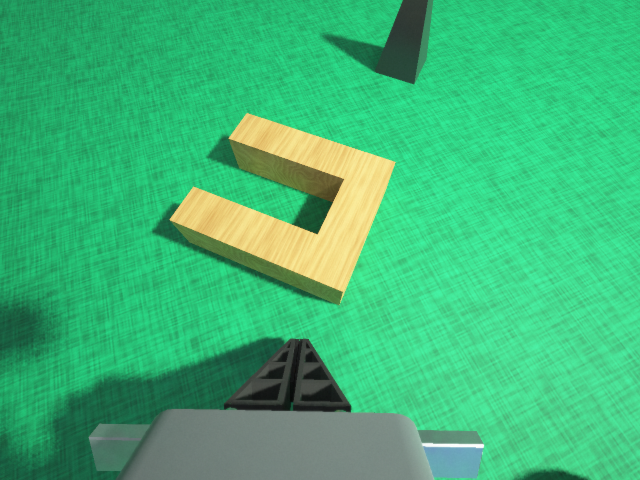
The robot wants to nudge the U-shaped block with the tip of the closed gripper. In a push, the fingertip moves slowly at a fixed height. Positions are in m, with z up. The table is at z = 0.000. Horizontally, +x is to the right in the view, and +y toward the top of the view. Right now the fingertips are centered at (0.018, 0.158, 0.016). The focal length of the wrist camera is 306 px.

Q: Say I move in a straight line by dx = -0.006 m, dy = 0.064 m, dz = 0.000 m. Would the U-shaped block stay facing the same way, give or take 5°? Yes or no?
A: Yes
